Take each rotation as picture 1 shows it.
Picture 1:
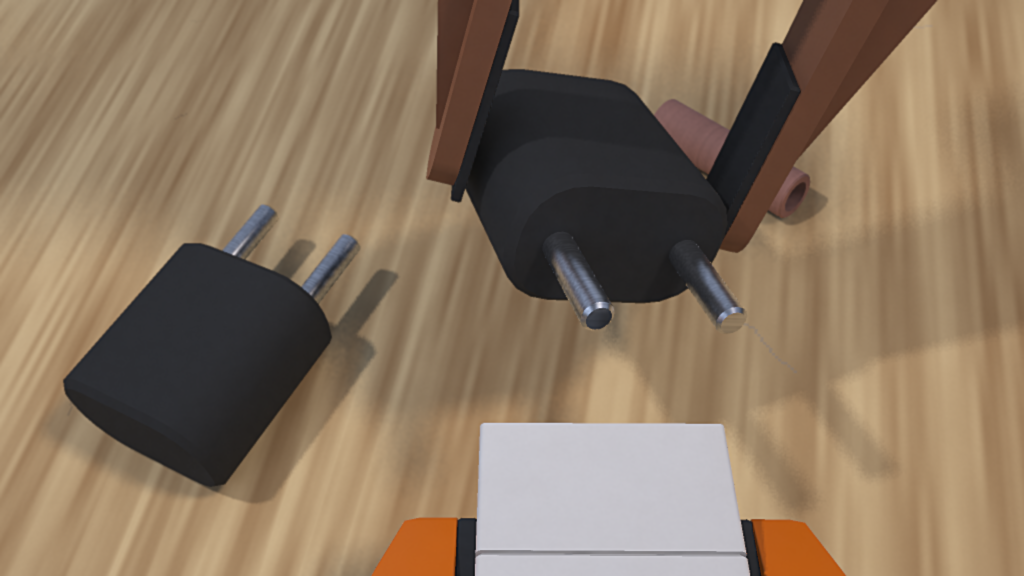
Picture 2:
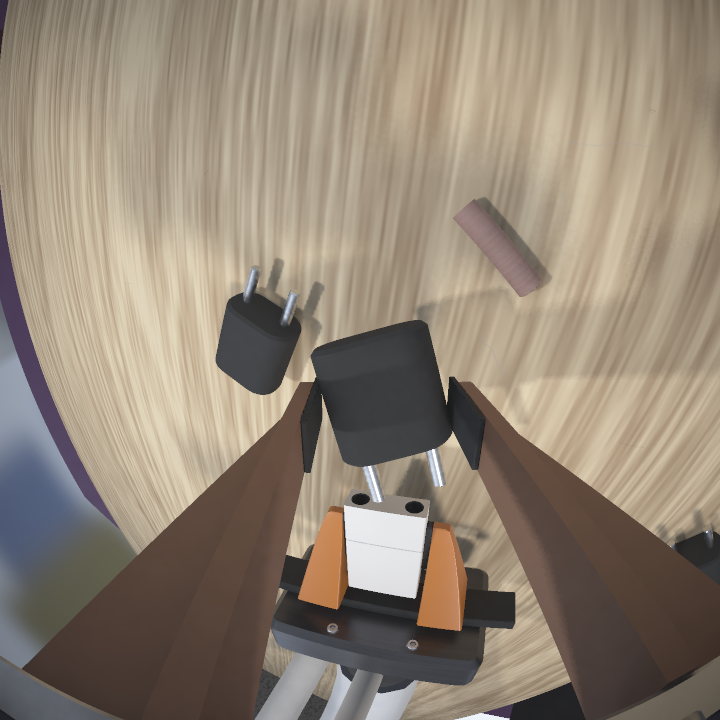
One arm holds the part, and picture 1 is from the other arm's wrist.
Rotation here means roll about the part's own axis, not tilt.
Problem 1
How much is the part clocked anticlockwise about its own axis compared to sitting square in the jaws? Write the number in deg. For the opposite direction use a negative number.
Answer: +1
